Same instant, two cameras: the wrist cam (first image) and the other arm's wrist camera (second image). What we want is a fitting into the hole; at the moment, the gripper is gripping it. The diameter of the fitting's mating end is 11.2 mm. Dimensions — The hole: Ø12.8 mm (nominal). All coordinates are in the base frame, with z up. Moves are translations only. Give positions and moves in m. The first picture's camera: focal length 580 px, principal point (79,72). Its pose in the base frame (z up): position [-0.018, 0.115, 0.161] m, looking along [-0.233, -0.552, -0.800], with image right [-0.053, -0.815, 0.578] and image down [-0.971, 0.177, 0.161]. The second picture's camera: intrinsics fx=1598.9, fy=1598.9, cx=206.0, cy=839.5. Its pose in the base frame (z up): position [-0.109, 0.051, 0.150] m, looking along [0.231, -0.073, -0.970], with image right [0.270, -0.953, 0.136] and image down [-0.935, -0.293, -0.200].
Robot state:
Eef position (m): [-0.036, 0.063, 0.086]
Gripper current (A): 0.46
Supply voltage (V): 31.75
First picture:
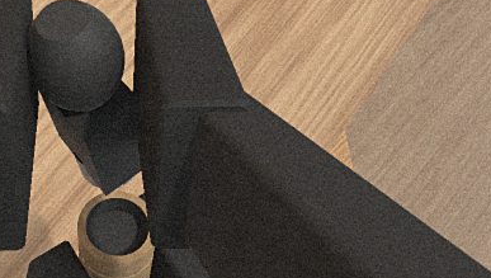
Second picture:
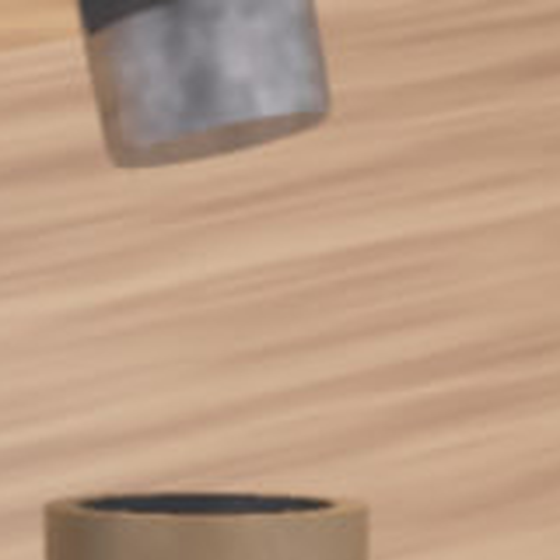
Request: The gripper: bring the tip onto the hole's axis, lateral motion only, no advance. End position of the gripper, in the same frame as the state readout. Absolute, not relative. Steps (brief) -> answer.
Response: Now at [-0.036, 0.063, 0.086]
Move by [-0.002, 0.001, 0.004]
x: -0.036 - 0.002 = -0.038
y: 0.063 + 0.001 = 0.064
z: 0.086 + 0.004 = 0.090
Answer: [-0.038, 0.064, 0.090]
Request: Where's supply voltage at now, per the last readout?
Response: 31.75 V
